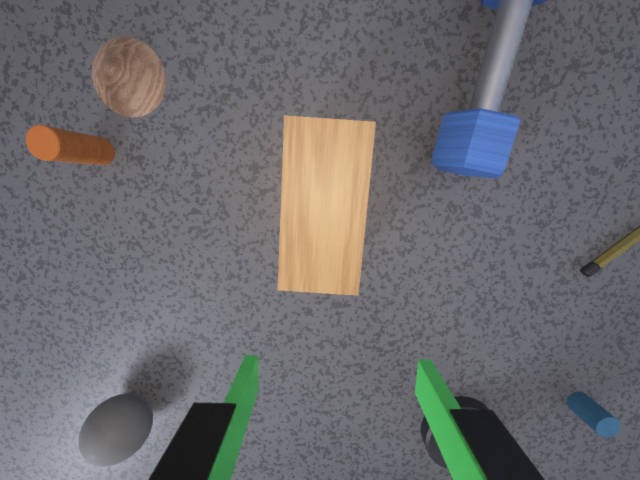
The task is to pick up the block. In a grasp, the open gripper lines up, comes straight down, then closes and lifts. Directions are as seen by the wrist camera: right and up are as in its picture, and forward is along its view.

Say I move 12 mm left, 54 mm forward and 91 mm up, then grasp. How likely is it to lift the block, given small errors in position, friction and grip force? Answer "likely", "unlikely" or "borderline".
borderline

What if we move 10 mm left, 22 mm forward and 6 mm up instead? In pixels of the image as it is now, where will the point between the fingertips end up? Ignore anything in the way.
(318, 347)

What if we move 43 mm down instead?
(336, 456)
